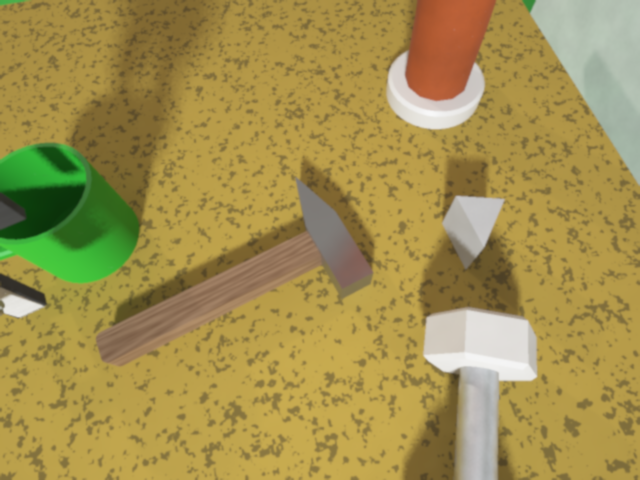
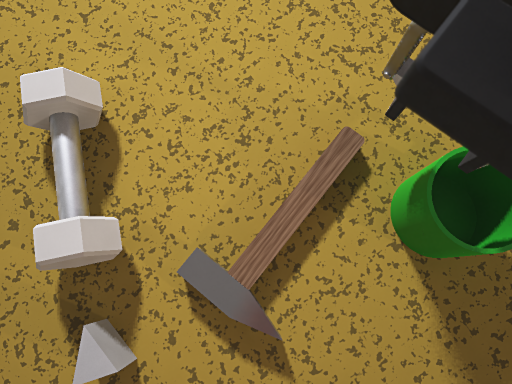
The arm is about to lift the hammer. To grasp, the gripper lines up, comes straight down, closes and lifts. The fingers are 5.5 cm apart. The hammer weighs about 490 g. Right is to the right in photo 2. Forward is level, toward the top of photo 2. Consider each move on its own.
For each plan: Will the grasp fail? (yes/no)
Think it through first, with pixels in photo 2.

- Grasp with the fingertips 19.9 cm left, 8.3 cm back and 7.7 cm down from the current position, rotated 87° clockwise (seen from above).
Open fingertips: (158, 280) and (197, 230)
Their height above the table: 1.0 cm
Way in: clear.
Between the pads: nothing. They close 0.3 cm to the side of it.
Answer: yes

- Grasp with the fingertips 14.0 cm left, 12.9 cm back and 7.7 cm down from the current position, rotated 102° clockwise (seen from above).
Open fingertips: (218, 330) and (268, 289)
Their height above the table: 1.1 cm
Way in: clear.
The fingers overlap it by 1.5 cm from their tips.
Width at the pads: 2.6 cm
Once gripped, the pads press on it about 10° from head-on.
Weight: about 490 g
Center of mass: (233, 281), 2.5 cm horizontally from the middle of where it's gripped
The pads can hold that.
Answer: no
